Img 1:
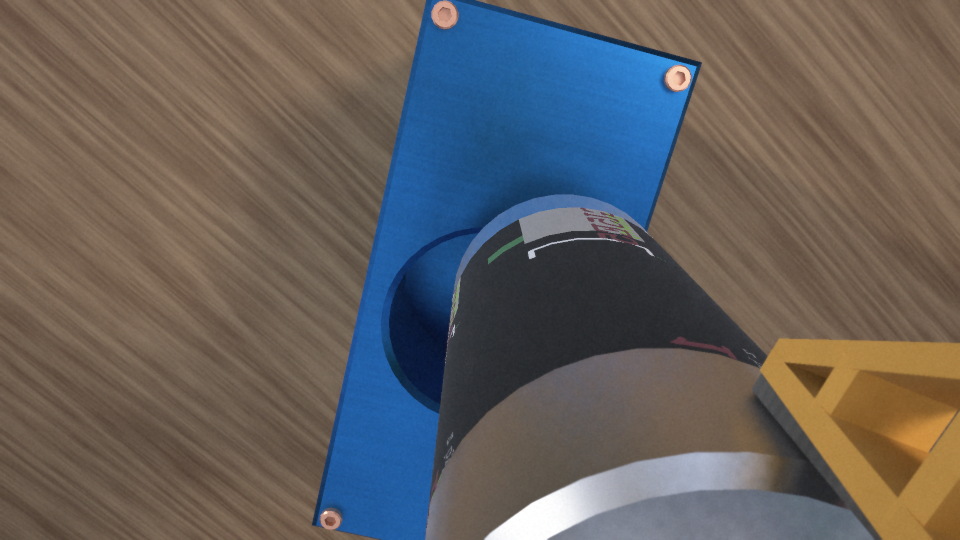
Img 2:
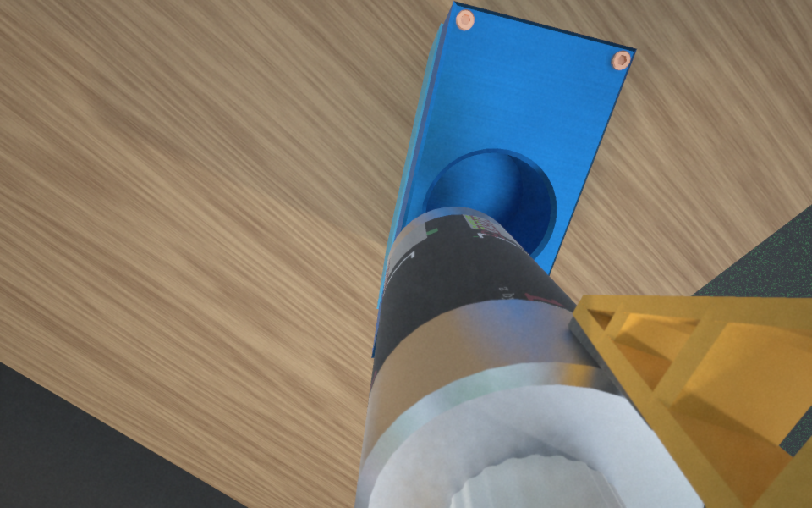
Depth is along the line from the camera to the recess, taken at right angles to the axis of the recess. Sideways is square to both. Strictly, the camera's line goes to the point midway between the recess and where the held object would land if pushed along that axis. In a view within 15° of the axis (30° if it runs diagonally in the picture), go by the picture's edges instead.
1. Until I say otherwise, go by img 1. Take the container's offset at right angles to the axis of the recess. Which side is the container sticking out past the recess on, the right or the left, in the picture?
right

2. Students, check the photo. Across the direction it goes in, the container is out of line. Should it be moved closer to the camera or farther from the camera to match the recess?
Farther

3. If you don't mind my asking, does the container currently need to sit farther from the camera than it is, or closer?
farther

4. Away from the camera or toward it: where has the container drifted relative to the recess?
Toward it

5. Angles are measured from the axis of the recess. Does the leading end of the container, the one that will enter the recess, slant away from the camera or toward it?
toward

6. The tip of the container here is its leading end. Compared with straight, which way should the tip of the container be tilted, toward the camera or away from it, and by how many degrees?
Away from the camera, 3°
